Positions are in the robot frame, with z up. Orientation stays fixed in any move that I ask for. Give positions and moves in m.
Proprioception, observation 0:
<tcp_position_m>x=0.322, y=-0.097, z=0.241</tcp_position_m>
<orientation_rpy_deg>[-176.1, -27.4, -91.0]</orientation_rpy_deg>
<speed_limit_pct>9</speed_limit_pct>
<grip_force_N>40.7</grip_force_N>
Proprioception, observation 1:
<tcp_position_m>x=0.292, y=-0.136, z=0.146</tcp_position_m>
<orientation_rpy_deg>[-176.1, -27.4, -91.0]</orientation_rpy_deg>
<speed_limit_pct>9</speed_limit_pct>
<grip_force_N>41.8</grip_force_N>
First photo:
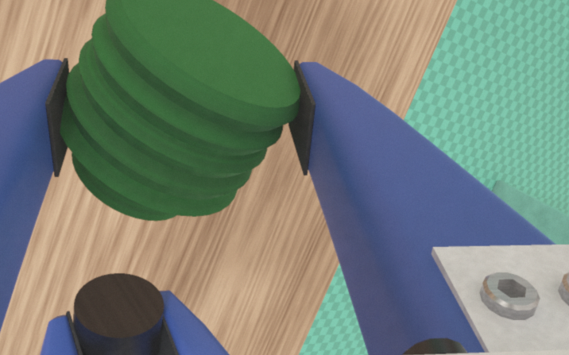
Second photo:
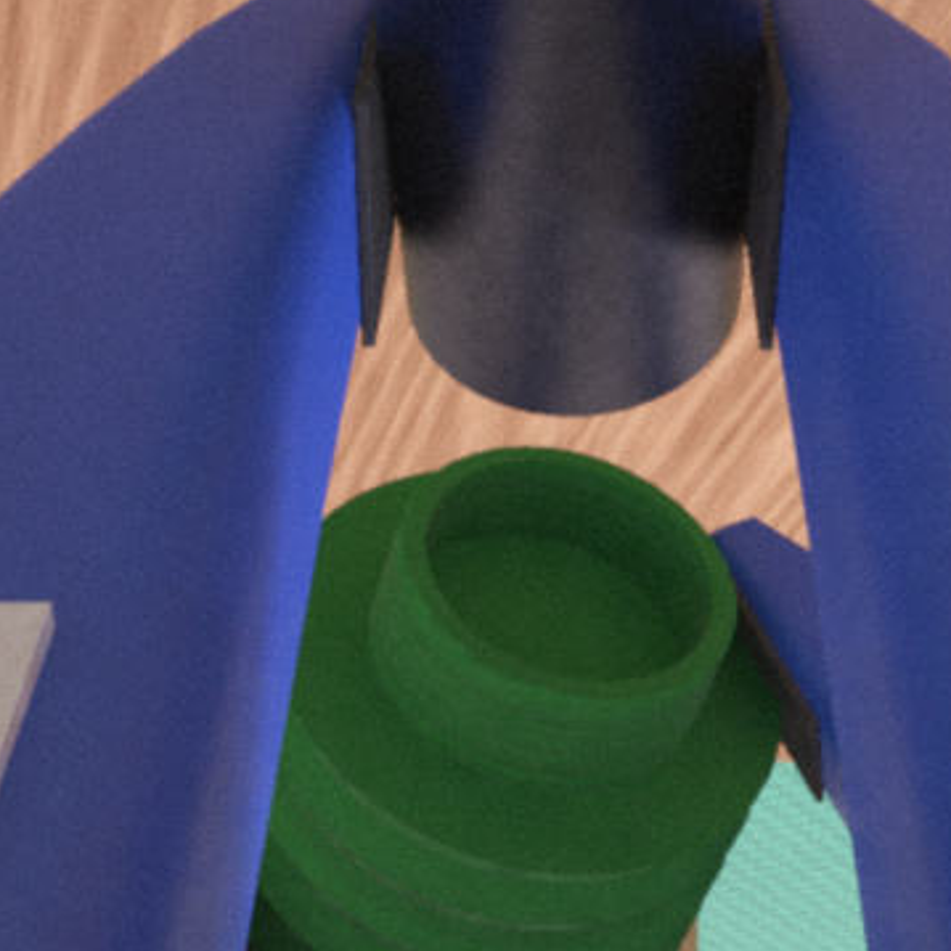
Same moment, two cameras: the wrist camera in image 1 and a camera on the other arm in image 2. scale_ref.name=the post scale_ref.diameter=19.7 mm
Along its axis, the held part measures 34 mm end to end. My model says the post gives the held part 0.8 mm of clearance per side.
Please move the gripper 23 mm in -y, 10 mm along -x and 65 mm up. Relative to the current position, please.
x=-0.010, y=-0.023, z=0.065
